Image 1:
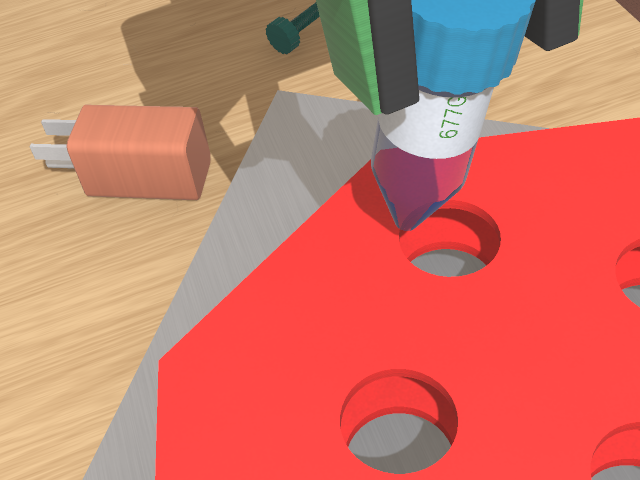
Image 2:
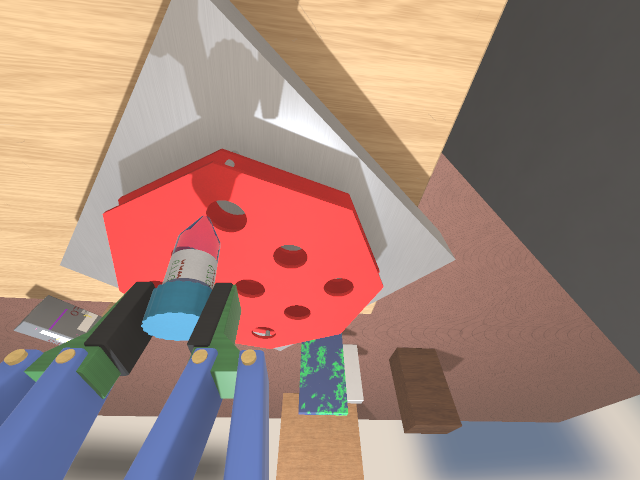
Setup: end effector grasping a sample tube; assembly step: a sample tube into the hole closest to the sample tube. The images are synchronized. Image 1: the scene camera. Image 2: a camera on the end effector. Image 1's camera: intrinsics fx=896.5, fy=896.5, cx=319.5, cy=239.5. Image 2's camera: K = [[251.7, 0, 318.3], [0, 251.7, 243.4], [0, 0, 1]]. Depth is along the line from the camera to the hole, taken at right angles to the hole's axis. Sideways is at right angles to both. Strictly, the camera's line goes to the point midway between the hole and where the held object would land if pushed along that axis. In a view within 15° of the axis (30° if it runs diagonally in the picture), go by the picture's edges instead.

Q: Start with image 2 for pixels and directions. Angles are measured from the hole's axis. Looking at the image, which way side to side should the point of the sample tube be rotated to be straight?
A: Right
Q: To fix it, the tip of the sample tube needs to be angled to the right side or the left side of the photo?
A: It needs to be angled to the right side.
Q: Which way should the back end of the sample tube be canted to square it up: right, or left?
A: It should be canted left.
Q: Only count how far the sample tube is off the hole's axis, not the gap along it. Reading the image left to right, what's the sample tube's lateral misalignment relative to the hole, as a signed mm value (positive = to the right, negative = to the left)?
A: -10.2 mm
